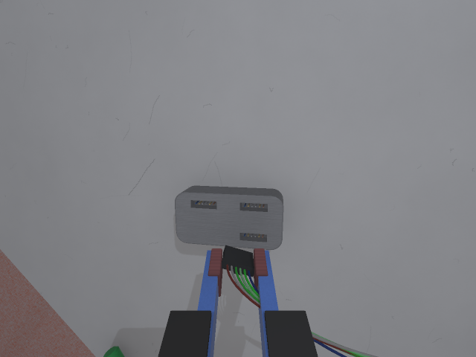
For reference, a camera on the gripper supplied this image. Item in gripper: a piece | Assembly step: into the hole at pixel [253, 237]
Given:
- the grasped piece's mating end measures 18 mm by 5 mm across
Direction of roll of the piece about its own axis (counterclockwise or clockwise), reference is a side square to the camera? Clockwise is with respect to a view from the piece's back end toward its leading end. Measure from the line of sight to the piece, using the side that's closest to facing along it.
clockwise
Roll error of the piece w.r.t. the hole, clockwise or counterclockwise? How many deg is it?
clockwise, 17°
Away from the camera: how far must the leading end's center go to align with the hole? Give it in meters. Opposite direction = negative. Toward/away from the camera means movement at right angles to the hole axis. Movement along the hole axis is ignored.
-0.0067
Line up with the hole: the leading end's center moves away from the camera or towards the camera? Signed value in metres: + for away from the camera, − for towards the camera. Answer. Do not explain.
-0.0067
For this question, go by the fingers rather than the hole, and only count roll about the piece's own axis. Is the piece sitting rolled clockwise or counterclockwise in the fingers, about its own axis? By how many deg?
clockwise, 17°
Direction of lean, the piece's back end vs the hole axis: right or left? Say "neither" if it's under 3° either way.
right
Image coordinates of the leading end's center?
[238, 252]
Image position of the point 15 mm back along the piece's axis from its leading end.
[238, 265]
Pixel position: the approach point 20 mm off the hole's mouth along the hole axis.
[249, 251]
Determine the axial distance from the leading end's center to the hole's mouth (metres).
0.0130 m
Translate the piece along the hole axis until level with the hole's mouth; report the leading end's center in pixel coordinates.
[241, 242]
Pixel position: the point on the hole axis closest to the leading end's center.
[251, 246]
